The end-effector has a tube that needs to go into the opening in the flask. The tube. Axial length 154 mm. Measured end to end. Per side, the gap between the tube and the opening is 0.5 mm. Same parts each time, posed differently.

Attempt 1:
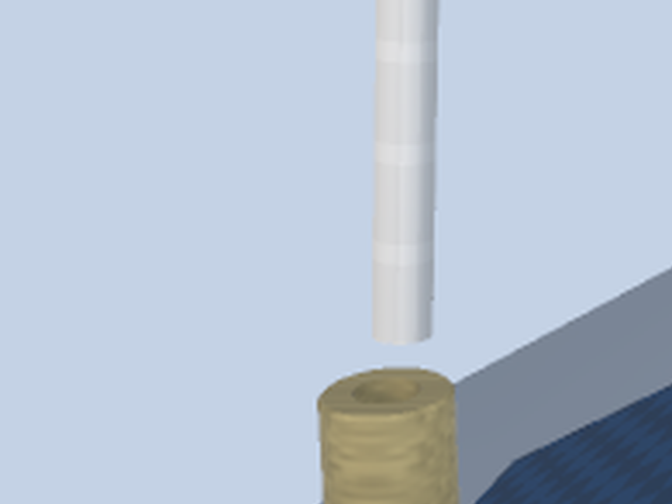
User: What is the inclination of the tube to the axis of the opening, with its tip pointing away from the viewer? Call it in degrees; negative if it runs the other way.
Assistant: -1.2

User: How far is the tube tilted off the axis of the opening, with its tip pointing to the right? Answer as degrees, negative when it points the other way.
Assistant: -3.4
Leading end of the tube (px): (402, 334)

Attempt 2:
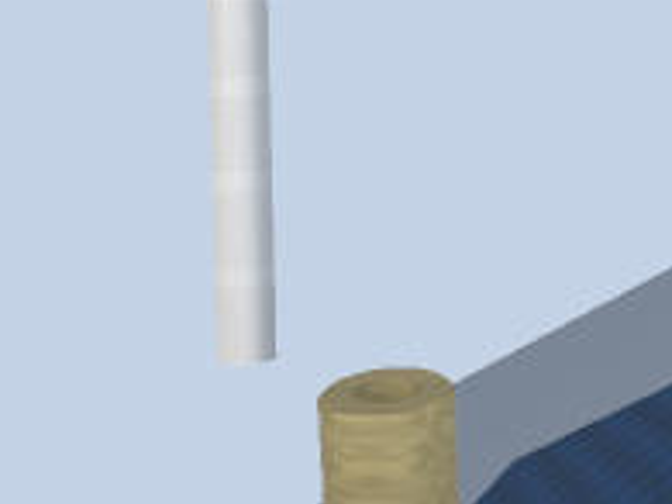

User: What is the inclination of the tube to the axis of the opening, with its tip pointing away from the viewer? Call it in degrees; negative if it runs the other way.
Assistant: -8.4

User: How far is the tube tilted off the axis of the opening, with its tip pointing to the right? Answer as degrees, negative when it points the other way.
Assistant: -1.9
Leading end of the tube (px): (247, 358)

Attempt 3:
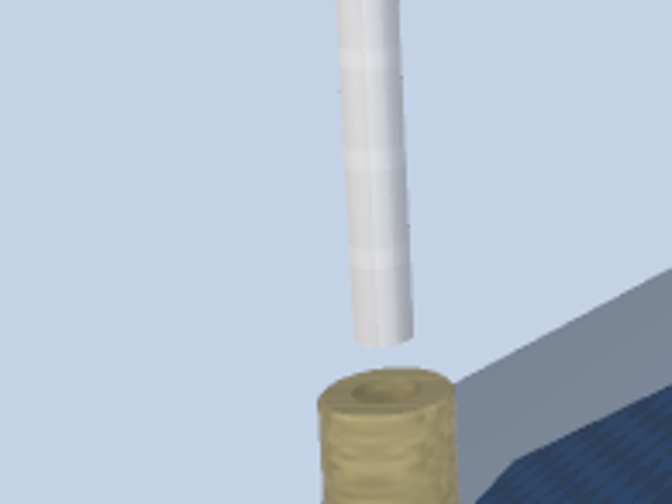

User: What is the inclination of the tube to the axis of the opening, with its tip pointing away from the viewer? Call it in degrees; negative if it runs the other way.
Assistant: 0.0

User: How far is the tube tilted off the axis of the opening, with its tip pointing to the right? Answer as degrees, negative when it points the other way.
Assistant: 0.0
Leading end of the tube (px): (384, 336)

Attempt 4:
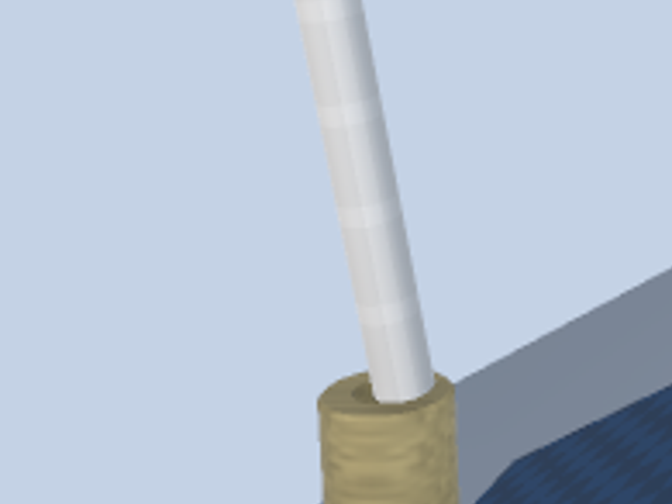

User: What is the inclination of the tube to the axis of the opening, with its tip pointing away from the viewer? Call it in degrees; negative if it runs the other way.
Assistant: 1.7

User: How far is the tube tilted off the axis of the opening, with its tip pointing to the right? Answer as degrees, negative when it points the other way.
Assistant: 7.5
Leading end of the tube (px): (404, 388)

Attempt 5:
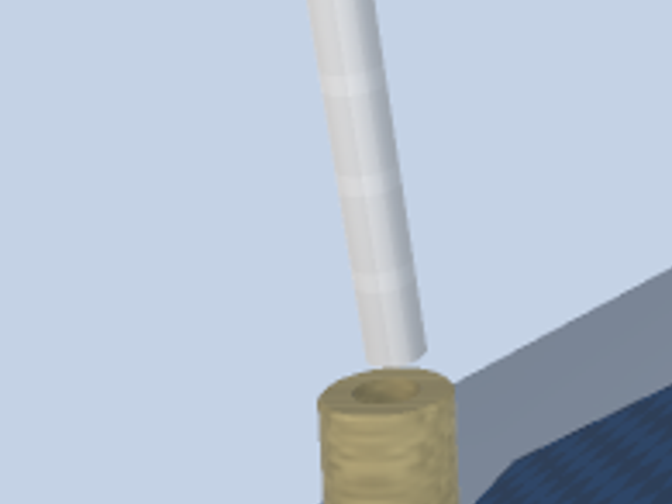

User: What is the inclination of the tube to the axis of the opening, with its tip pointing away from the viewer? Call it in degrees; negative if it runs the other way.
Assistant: 6.6

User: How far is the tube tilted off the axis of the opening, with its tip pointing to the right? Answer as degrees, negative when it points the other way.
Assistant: 5.4
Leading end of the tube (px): (396, 353)

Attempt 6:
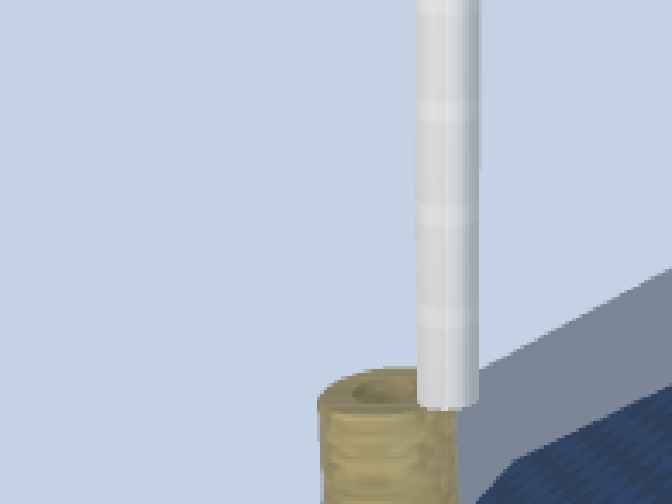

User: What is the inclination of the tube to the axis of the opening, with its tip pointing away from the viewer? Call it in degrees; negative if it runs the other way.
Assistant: -0.9

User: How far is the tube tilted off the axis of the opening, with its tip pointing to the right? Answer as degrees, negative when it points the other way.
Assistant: -2.2
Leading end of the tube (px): (448, 398)

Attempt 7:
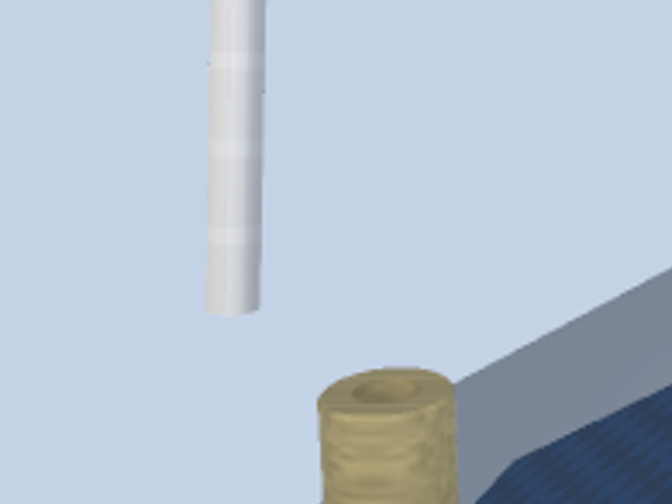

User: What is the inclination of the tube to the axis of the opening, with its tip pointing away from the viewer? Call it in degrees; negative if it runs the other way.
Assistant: -4.0

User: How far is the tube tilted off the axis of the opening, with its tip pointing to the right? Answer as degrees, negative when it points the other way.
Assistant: -4.4
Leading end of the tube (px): (232, 308)

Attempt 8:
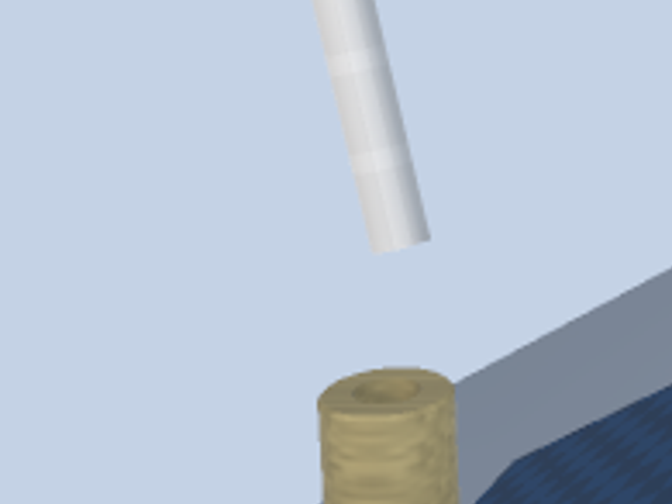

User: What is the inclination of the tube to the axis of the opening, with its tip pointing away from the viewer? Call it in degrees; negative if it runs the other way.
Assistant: -9.7

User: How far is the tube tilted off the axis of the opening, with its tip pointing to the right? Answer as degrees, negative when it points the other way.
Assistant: 10.2
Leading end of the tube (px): (401, 245)
